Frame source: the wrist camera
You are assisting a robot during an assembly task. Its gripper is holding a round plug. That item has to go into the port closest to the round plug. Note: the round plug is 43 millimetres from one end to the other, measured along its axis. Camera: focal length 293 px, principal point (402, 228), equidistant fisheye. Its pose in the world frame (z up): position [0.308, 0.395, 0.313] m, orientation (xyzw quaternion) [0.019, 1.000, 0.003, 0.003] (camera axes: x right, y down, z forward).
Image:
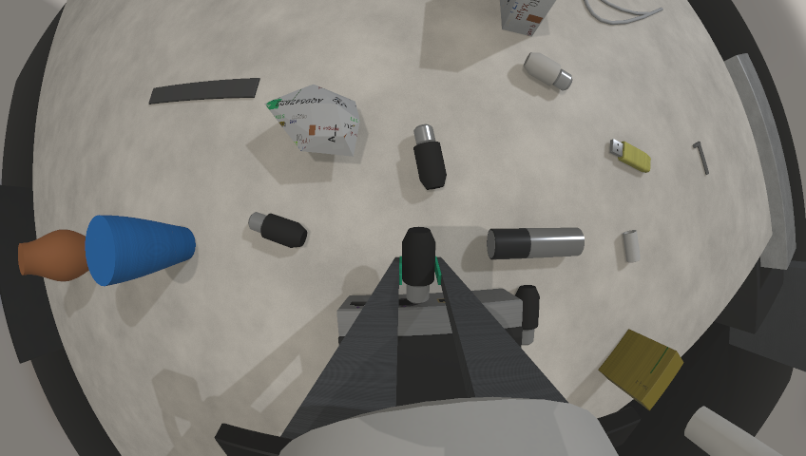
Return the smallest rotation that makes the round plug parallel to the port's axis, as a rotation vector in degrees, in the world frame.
[16, 0, 2]
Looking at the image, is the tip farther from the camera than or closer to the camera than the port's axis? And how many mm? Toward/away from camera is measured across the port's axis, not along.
Hard to tell from this view: somewhere between 4.0 mm closer and 7.0 mm farther. A closer look or another angle would help.
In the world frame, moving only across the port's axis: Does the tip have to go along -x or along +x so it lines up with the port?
+x
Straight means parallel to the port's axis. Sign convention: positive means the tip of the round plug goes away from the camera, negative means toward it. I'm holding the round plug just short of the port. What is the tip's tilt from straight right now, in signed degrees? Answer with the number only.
16.3
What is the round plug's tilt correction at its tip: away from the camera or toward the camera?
The tip needs 16.3° toward the camera.
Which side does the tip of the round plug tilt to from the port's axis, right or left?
left
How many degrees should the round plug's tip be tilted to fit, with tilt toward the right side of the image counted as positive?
2.4°
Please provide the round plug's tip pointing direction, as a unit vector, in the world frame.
[0.04, 0.96, -0.28]
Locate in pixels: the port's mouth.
(404, 302)
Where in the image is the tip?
(417, 300)
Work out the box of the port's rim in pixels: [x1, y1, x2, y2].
[393, 299, 416, 305]
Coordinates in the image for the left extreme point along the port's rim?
(393, 302)
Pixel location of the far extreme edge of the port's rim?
(404, 299)
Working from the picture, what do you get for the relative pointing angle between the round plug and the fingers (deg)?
90.0
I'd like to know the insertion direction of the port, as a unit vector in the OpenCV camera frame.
[0.04, 1.00, 0.01]
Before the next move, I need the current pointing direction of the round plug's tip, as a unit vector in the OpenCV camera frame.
[0.00, 0.96, 0.29]
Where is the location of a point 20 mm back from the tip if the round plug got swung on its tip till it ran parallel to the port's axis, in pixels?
(416, 266)
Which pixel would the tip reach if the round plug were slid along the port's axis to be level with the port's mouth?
(417, 302)
